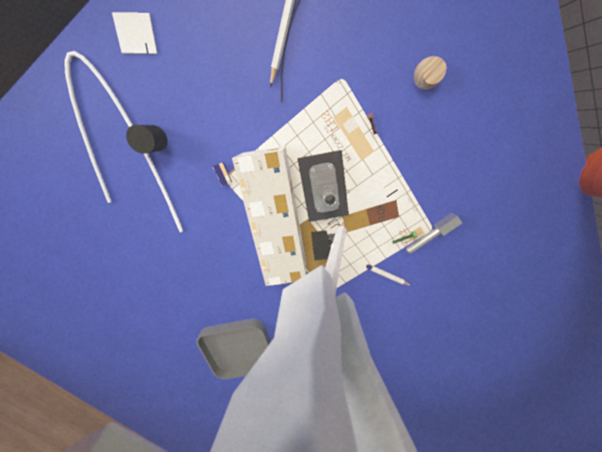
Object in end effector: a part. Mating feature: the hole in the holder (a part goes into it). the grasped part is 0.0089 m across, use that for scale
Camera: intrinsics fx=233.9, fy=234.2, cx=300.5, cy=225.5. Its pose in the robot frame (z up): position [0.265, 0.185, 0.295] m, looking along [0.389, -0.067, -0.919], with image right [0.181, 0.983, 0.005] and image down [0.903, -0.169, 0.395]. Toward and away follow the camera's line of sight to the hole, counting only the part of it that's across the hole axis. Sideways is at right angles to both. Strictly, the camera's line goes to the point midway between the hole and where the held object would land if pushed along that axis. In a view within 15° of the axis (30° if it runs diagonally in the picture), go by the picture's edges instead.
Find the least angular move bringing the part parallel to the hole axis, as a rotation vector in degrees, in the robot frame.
[-13, 5, 0]
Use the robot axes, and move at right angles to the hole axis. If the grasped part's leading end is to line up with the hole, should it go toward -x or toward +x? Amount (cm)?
+x, 0.4 cm
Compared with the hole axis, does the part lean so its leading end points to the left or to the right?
right
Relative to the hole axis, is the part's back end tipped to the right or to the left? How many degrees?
left, 12 degrees
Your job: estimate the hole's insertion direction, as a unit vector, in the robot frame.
[0.00, 0.00, -1.00]
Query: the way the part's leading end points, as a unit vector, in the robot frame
[0.09, 0.23, -0.97]
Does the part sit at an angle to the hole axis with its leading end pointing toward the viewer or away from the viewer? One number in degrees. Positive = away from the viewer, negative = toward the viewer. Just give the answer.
9
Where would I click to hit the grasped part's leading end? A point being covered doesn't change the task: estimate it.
(343, 222)
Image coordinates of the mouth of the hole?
(330, 200)
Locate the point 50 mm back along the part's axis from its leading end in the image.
(338, 244)
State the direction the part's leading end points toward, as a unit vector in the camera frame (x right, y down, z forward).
[0.24, -0.34, 0.91]
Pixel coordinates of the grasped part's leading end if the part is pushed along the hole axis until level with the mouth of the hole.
(331, 197)
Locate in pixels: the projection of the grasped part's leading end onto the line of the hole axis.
(341, 226)
